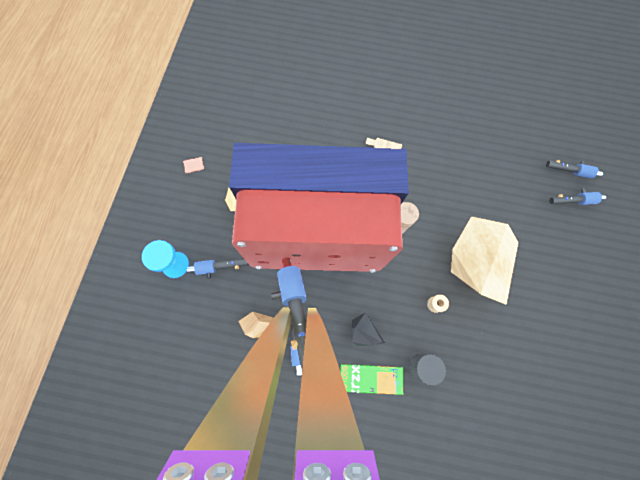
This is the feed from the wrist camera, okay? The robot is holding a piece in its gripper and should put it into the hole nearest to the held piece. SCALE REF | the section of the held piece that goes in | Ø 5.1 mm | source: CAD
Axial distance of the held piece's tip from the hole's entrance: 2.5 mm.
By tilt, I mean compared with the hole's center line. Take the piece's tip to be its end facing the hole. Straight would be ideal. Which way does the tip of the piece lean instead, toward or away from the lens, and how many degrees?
Away from the lens, 18°
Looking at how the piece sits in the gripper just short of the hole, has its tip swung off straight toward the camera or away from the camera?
Its tip has swung 18° away from the camera.
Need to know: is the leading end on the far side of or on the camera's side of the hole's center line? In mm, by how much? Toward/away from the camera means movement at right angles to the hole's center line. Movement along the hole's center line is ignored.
Hard to tell from this view: somewhere between 8.0 mm to the camera's side and 3.0 mm to the far side. A closer look or another angle would help.
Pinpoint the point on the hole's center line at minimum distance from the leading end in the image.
[296, 259]
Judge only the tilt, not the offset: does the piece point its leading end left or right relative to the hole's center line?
Left
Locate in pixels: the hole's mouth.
[296, 255]
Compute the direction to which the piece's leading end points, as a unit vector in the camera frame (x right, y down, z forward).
[-0.23, -0.82, 0.53]
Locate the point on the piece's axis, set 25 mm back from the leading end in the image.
[294, 298]
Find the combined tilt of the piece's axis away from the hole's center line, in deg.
22
